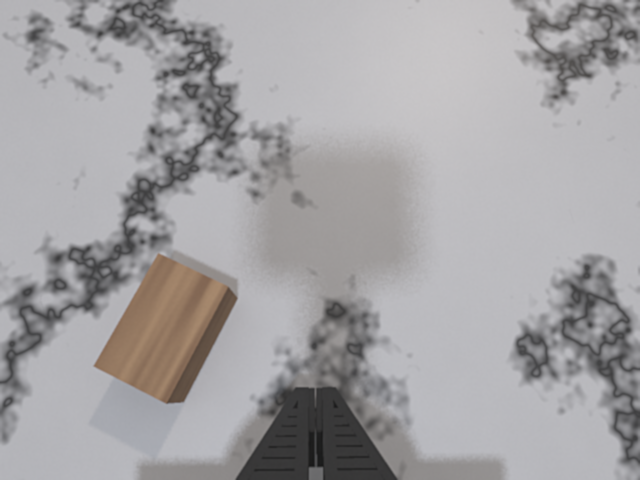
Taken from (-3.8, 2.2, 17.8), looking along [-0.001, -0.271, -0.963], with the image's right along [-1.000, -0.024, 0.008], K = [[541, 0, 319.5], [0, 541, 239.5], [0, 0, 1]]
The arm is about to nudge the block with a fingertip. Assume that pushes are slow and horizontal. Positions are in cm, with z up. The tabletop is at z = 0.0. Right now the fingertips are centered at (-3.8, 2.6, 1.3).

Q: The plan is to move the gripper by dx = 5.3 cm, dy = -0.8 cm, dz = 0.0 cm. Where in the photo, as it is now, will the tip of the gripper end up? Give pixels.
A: (137, 373)

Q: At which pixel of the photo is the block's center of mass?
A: (171, 329)

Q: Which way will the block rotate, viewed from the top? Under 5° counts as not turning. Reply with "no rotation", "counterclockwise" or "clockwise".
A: clockwise

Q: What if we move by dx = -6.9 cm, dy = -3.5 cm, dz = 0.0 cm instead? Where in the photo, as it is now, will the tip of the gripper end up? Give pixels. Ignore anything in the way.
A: (541, 291)

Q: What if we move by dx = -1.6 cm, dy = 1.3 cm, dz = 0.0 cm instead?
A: (369, 453)

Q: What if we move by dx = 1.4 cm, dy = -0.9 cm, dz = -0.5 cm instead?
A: (271, 373)
